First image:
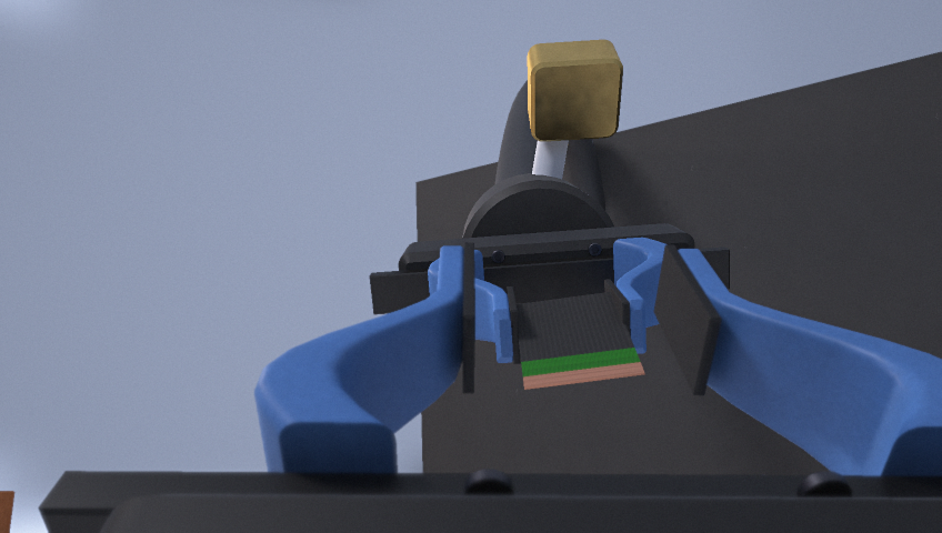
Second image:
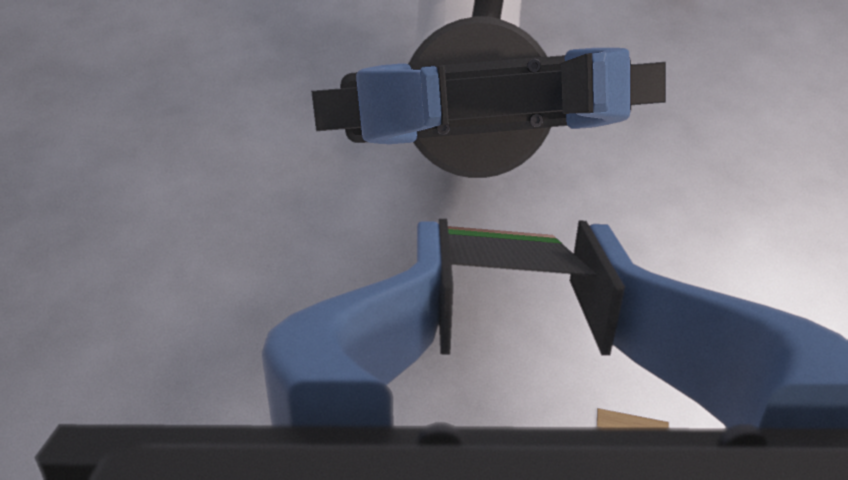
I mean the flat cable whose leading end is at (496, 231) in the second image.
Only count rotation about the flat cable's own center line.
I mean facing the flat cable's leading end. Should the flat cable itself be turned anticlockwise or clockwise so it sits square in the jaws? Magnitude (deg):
4° clockwise

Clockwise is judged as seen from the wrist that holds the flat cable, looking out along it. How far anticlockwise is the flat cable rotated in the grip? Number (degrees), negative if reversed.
-4

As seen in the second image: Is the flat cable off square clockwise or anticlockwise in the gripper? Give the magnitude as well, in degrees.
4° clockwise

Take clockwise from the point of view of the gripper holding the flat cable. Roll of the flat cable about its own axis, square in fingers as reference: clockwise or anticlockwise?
Clockwise
